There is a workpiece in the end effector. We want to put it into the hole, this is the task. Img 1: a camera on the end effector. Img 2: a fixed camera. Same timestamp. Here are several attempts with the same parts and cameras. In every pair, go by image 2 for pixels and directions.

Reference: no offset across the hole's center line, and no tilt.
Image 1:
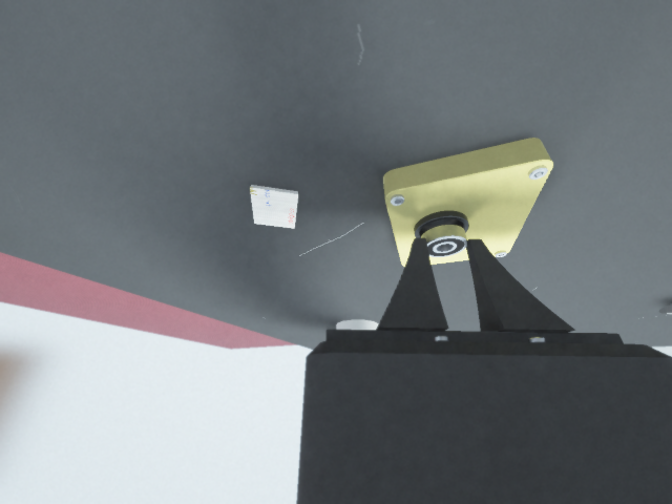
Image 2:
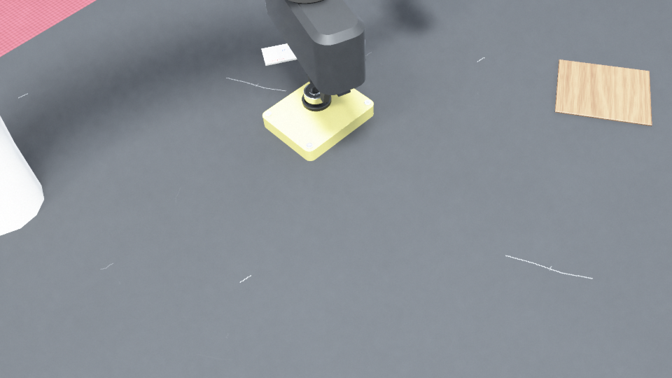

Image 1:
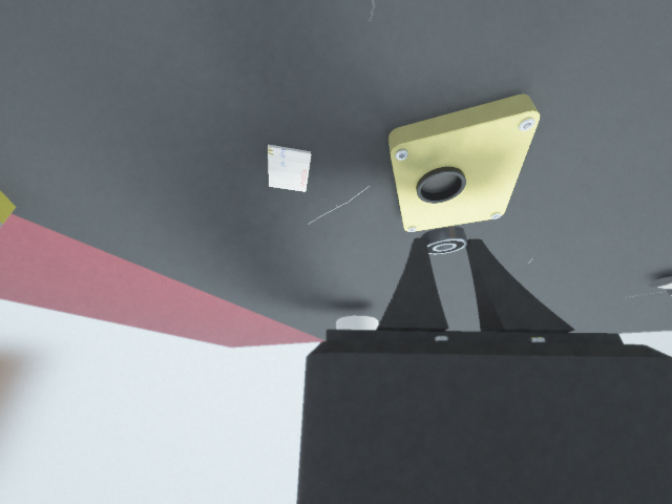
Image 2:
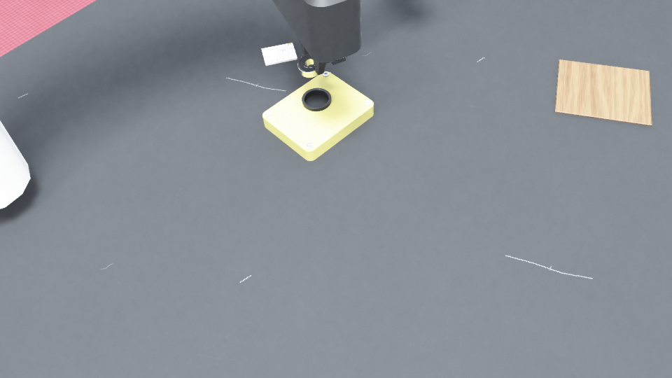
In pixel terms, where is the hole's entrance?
(316, 97)
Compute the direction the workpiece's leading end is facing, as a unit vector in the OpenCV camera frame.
[0.17, 0.50, 0.85]

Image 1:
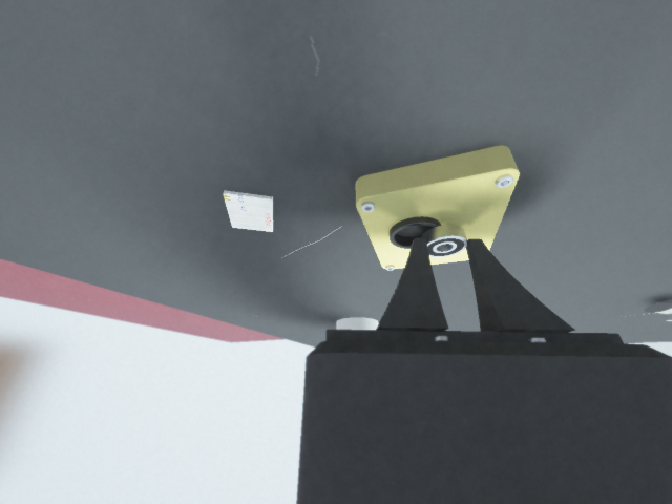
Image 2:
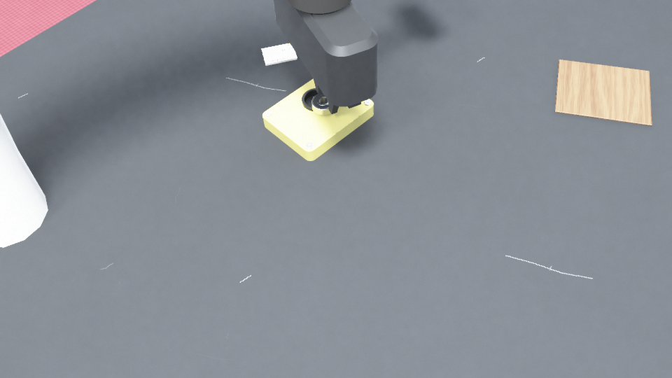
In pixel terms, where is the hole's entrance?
(316, 97)
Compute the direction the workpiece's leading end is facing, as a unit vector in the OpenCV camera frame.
[0.03, 0.62, 0.79]
